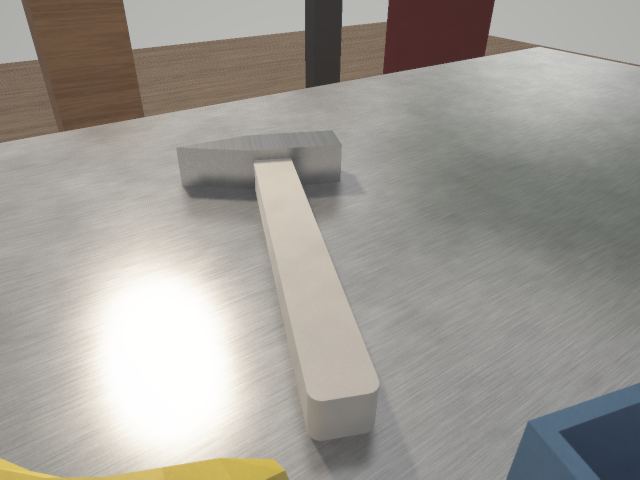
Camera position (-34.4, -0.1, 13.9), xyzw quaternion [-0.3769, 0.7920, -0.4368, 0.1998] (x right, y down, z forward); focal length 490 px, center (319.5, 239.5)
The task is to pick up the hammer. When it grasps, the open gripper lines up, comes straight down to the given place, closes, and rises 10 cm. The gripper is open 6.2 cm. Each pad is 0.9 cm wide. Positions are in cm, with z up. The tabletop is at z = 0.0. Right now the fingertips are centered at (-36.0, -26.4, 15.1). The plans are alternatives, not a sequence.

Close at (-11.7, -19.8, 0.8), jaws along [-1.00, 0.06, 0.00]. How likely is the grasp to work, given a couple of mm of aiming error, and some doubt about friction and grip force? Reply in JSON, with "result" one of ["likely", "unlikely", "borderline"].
{"result": "borderline"}

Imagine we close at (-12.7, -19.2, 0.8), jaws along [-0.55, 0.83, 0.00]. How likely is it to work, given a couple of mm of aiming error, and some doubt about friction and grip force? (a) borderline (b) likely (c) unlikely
c
